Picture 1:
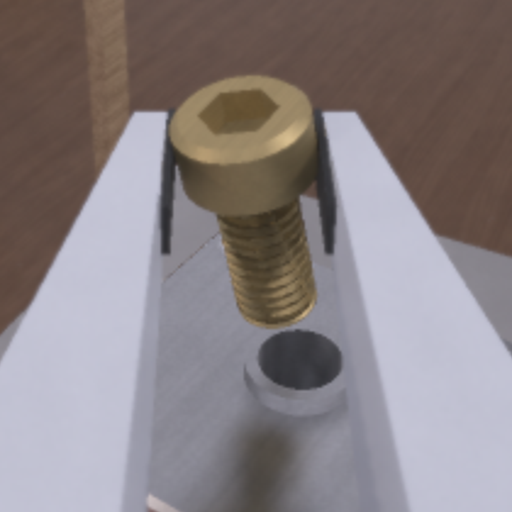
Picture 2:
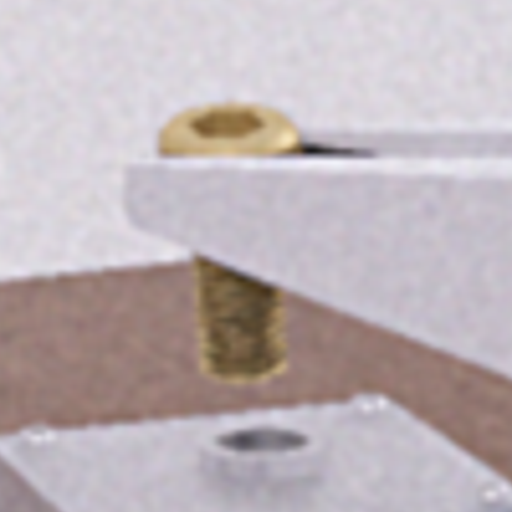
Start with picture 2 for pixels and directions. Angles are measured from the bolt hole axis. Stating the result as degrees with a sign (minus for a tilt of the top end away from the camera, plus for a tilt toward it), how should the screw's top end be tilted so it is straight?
-10.7°

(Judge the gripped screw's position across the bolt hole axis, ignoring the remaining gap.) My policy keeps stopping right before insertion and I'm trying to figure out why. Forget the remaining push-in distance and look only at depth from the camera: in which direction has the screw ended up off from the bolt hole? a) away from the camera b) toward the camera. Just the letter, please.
b

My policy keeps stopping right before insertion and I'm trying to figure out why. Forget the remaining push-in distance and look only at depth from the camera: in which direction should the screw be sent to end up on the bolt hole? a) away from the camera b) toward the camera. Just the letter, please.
a

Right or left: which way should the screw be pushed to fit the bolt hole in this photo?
It should be pushed to the right.

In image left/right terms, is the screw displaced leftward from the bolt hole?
Yes

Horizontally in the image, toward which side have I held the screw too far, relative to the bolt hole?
The left.

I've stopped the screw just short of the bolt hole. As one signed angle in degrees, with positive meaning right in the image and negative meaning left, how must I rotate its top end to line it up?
2.5°

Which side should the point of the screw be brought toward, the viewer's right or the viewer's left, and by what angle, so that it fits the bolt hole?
The viewer's left, 2.5°
